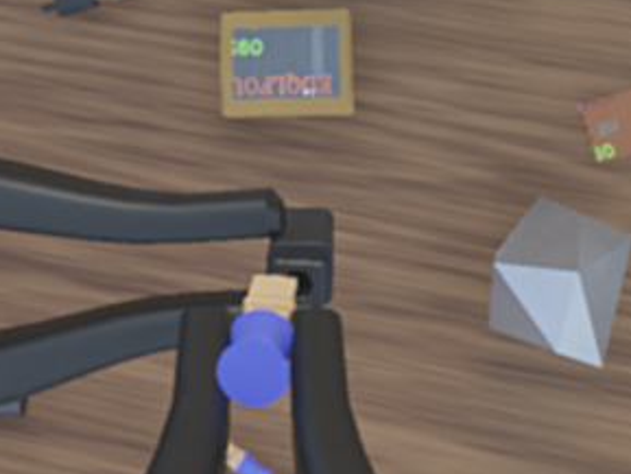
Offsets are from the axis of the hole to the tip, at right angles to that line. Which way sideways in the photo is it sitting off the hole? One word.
left

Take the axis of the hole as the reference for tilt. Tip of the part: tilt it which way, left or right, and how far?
1.6° to the left

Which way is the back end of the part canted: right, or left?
It's canted left.

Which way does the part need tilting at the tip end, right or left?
Left

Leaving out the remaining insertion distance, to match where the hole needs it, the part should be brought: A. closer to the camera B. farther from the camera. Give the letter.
A

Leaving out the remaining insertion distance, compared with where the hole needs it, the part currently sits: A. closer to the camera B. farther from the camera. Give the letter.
B
